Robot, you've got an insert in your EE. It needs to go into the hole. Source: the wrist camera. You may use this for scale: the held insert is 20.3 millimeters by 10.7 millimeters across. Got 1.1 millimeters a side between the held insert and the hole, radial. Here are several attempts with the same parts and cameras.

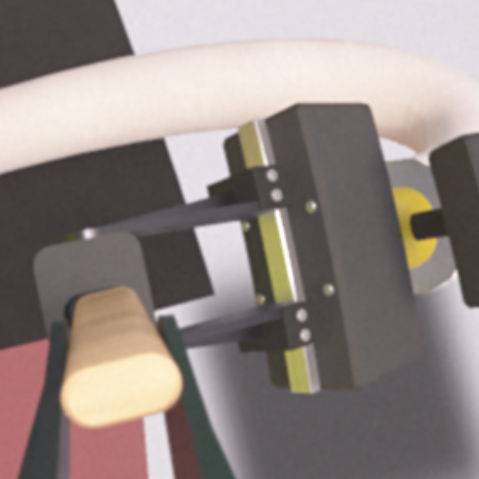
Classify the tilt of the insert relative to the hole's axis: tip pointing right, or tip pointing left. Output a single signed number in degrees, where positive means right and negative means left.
-1
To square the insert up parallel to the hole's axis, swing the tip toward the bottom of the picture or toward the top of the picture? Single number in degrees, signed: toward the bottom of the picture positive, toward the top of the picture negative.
+7
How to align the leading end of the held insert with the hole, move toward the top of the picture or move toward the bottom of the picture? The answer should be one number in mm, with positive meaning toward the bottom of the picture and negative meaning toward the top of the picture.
+1.5
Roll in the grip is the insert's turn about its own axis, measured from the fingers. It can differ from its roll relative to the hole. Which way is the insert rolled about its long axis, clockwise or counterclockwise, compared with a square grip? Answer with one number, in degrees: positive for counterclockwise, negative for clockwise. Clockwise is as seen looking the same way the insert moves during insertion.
+12
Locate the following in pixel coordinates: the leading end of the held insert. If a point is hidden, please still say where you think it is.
[106, 306]
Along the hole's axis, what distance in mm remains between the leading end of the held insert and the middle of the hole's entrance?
Unclear from nearly end-on: roughly 0 to 13 mm. A look from the side would settle it.

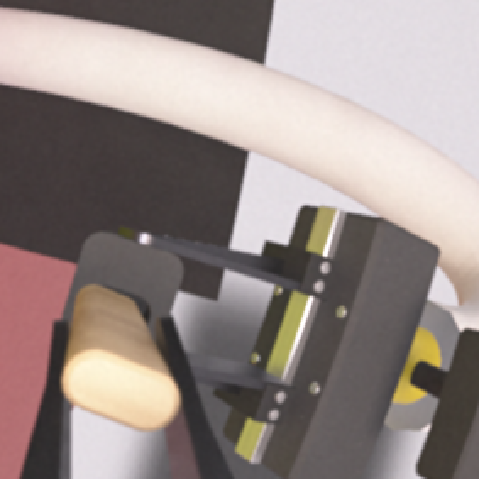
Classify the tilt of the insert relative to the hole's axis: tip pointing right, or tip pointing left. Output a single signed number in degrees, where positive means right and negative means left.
-3
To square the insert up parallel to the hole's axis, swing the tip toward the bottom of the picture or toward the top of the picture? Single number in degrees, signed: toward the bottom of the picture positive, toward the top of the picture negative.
+1
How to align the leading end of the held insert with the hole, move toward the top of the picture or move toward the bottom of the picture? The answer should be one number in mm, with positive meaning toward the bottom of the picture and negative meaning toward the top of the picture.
+2.8
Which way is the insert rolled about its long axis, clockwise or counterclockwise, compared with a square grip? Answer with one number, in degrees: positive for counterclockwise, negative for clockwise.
-25
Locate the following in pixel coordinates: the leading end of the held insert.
[106, 306]
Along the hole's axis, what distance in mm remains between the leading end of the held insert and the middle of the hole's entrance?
Unclear from nearly end-on: roughly 3 to 25 mm. A look from the side would settle it.

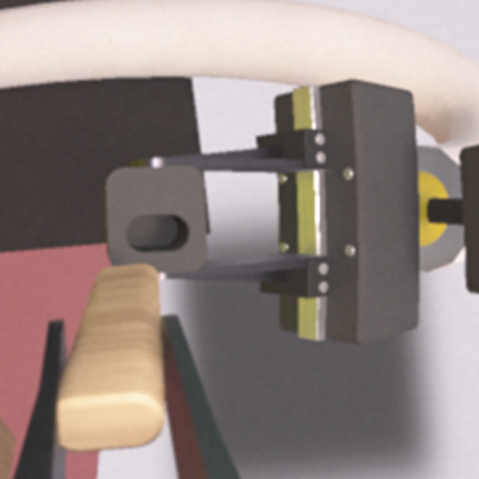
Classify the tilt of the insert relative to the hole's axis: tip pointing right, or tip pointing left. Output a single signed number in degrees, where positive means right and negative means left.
+5
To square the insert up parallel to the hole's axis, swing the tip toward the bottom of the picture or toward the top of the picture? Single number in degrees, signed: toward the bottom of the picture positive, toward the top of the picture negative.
+8
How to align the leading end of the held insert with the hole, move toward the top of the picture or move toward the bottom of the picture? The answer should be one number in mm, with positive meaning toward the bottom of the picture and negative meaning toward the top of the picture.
-13.8
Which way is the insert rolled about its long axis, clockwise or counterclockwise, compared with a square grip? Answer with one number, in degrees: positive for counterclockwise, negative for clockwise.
+6
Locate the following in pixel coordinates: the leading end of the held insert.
[127, 281]
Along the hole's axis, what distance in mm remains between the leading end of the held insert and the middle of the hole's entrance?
Unclear from nearly end-on: roughly 14 to 37 mm. A look from the side would settle it.

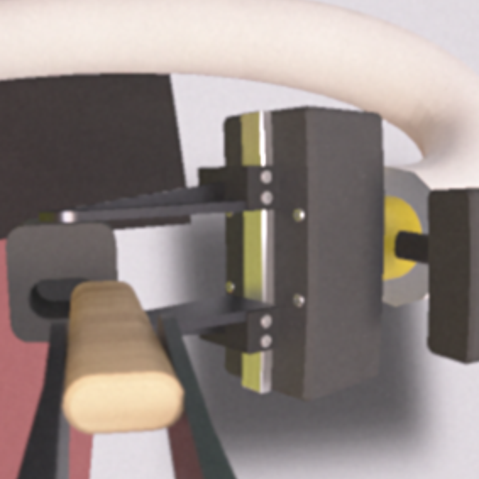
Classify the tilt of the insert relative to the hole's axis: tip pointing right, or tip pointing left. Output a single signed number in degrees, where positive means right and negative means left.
-1
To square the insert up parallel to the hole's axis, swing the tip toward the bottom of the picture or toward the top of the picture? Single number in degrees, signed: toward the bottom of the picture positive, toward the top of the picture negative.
0
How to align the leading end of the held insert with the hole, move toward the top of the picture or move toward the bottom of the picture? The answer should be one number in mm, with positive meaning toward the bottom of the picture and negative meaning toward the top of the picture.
+0.9
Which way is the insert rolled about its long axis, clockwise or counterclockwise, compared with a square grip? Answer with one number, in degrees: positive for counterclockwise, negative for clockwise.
0
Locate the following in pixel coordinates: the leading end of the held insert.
[103, 297]
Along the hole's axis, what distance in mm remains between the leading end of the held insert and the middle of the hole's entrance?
Unclear from nearly end-on: roughly 0 to 11 mm. A look from the side would settle it.

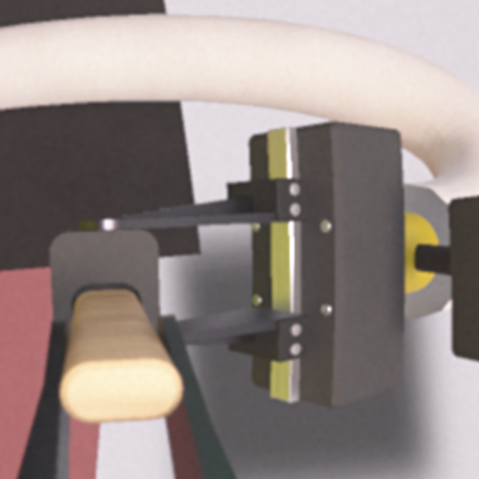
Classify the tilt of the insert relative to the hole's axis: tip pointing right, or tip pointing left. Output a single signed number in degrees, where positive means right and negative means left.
0
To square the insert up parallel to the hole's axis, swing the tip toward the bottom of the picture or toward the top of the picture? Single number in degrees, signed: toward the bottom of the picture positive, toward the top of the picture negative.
0
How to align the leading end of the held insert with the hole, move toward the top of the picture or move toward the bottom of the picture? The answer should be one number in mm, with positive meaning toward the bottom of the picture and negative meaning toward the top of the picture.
0.0
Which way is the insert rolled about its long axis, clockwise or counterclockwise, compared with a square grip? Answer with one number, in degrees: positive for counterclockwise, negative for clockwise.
0
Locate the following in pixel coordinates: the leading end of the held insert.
[106, 306]
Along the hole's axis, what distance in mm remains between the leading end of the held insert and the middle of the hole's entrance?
Unclear from nearly end-on: roughly 0 to 16 mm. A look from the side would settle it.

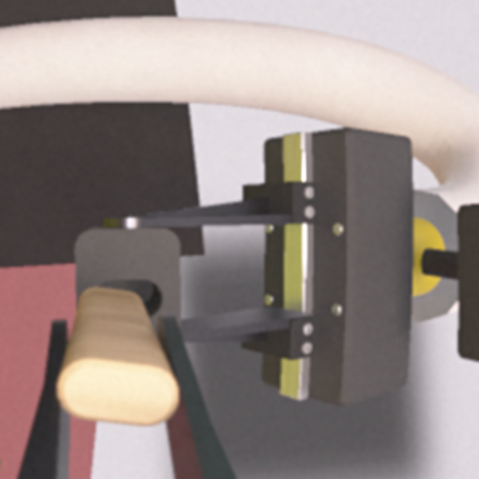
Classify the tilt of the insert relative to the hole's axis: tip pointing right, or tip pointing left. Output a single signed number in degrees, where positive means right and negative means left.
+1
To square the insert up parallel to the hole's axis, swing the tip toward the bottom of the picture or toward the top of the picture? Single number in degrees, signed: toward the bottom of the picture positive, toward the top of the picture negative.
0
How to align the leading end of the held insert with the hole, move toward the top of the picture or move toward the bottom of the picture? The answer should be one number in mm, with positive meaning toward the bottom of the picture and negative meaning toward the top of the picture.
-0.1
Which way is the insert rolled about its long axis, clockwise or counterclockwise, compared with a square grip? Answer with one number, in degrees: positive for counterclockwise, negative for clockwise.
-10
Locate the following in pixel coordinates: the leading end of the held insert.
[110, 305]
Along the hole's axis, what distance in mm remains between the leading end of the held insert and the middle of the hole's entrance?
Unclear from nearly end-on: roughly 0 to 22 mm. A look from the side would settle it.

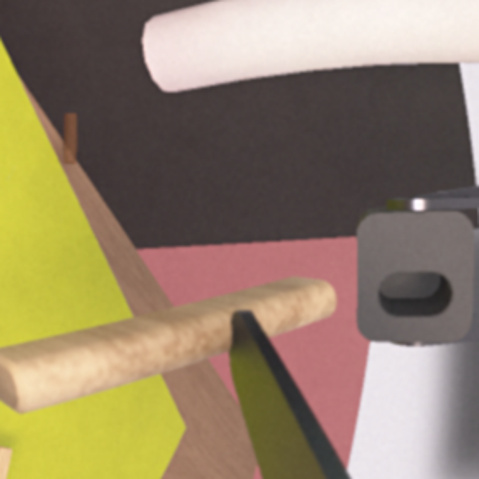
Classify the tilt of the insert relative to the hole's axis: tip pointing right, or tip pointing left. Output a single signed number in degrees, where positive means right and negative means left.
+33
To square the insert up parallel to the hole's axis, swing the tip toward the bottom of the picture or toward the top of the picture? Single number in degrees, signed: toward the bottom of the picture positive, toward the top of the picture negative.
+4
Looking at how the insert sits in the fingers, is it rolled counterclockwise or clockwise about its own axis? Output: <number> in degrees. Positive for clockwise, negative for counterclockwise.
-4
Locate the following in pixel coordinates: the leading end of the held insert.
[310, 296]
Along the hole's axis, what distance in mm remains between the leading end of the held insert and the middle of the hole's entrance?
Unclear from nearly end-on: roughly 0 to 16 mm. A look from the side would settle it.

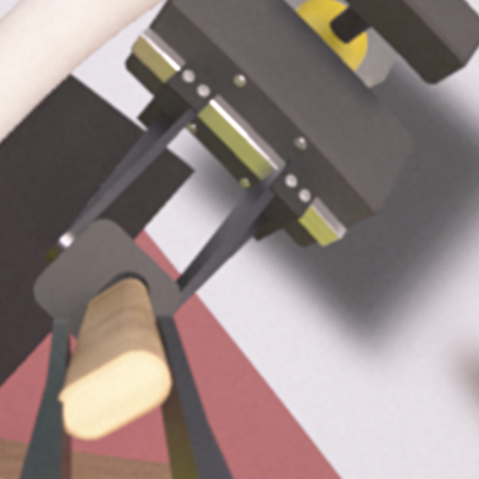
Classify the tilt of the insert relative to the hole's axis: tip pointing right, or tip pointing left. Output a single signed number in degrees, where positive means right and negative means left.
+2
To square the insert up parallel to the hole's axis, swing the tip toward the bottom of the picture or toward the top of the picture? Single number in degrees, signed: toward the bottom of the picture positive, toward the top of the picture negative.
+1
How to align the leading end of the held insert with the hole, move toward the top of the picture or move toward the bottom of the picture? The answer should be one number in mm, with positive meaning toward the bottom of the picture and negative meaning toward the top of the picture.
+0.2
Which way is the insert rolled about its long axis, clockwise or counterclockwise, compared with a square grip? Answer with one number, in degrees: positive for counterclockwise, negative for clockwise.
+30
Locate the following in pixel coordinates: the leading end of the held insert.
[117, 302]
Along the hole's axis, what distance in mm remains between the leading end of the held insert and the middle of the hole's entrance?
Unclear from nearly end-on: roughly 0 to 10 mm. A look from the side would settle it.
